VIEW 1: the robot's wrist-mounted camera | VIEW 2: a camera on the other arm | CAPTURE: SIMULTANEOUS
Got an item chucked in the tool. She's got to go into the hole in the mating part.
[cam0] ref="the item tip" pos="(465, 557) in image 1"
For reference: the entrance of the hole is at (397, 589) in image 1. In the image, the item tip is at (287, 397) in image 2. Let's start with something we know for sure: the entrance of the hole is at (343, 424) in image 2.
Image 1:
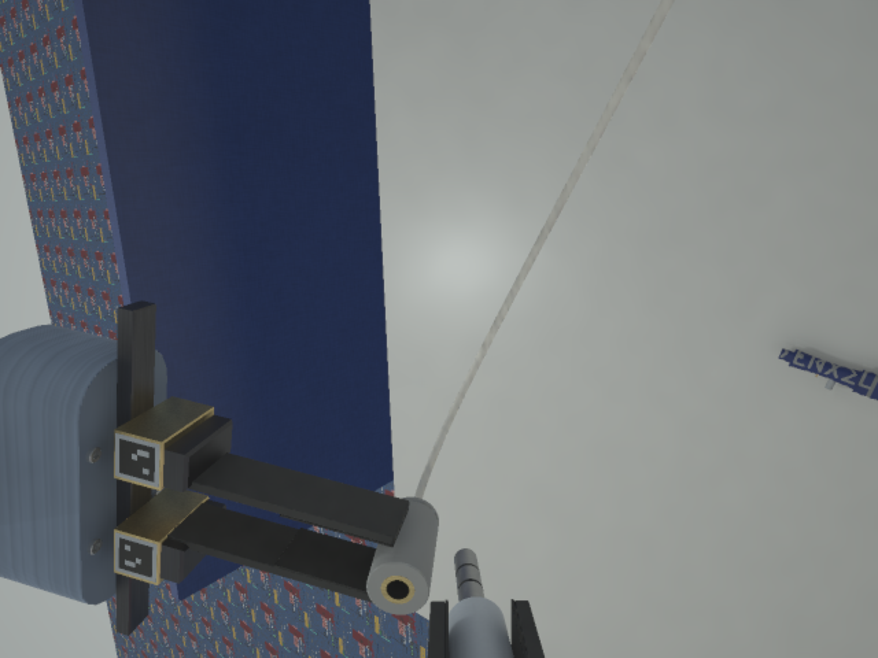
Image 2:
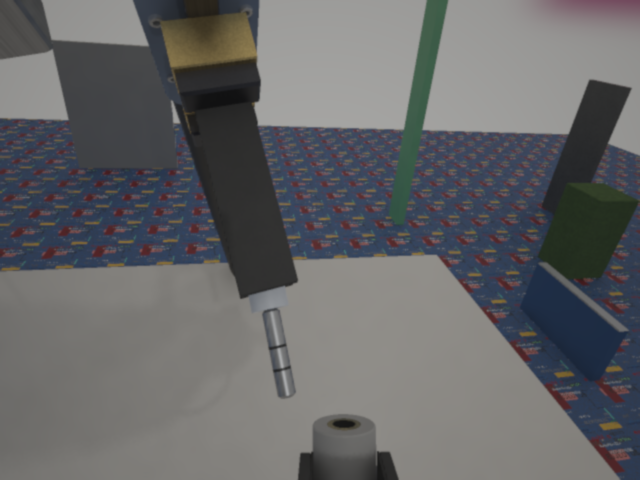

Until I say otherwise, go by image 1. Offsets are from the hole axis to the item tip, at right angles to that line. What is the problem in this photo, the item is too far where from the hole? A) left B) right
B
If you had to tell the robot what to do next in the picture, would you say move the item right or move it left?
I'd say move it left.
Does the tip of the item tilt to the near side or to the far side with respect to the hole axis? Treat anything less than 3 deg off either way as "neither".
Far side
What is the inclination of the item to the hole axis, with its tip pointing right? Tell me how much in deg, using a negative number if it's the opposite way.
-5
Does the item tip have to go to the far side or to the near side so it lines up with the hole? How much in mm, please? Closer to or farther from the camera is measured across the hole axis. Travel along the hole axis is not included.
Far side, 17.2 mm
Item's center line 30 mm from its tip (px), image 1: (475, 624)
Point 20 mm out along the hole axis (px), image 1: (385, 645)
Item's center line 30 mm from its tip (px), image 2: (270, 309)
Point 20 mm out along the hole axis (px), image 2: (342, 355)
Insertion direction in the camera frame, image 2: [0.01, 1.00, -0.10]
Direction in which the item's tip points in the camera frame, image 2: [0.21, 0.96, -0.17]
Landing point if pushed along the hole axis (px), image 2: (287, 407)
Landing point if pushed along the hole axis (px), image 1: (465, 549)
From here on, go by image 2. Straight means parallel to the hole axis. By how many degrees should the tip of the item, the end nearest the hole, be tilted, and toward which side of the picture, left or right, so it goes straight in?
12° to the left
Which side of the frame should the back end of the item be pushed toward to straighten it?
Right
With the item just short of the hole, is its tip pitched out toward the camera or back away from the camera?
Out toward the camera
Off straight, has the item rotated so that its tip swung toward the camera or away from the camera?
Toward the camera
